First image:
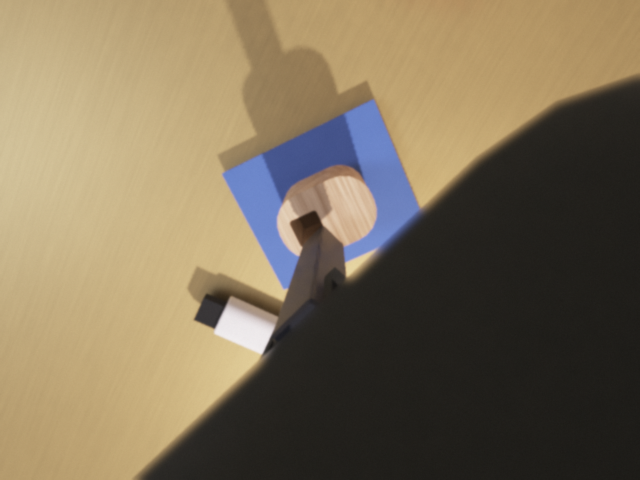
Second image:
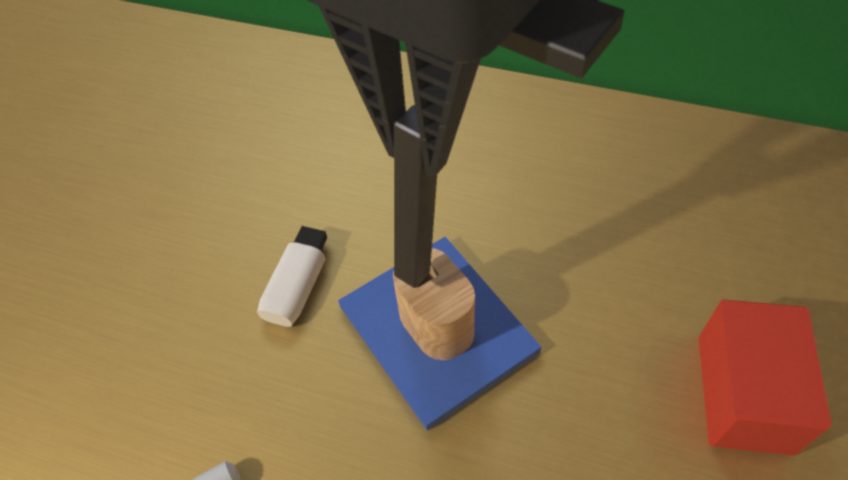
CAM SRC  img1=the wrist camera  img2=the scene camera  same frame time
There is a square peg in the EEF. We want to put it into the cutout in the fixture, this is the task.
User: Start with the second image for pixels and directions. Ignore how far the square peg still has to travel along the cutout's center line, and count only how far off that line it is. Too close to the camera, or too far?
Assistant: Too close.
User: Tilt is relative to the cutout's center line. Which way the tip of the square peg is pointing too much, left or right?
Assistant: It points too much to the left.
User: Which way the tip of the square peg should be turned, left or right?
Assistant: It should be turned to the right.
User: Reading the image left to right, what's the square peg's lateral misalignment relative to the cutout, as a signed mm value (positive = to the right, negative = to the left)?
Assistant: -3.5 mm
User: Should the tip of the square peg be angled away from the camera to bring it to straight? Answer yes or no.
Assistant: yes
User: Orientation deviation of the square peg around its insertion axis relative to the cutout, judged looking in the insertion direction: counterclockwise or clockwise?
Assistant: counterclockwise
